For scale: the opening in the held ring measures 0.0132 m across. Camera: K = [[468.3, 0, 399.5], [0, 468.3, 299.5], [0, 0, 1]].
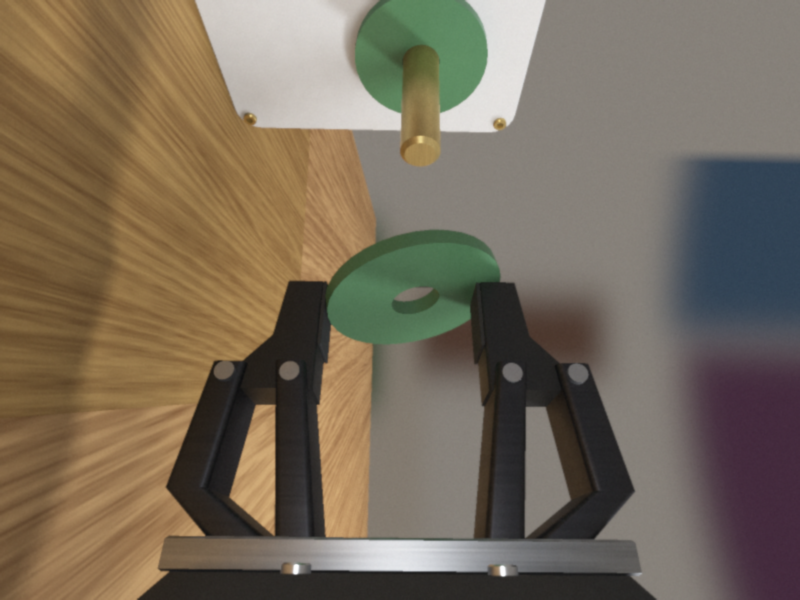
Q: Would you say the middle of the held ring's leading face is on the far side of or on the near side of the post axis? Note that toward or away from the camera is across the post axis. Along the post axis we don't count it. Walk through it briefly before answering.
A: Leading end at (411, 287), post at (420, 155)
Gap along the axis ≈ 45.1 mm
Pushed straight on, it lands at (413, 164)
Its miss has a component of 9.2 px to the far side
Scale that way ≈ 2.34 px/mm
Offset = 9.2 / 2.34 = 3.9 mm
So: far side
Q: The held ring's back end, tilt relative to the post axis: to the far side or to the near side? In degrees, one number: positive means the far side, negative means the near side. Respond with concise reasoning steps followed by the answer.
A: If it were straight, the held ring would be seen about 60° from end-on
It's seen about 57° from end-on
Its back end leans 60 - 57 = 3° to the near side, so its leading end points to the far side
So: -3
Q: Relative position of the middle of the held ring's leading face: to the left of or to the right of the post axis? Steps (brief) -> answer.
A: Leading end at (411, 287), post at (420, 155)
Gap along the axis ≈ 45.1 mm
Pushed straight on, it lands at (413, 164)
Its miss has a component of 6.3 px left
Scale that way ≈ 3.19 px/mm
Offset = 6.3 / 3.19 = 2.0 mm
So: left
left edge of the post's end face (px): (404, 155)
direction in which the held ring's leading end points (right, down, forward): [-0.21, -0.82, 0.53]
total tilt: 14°
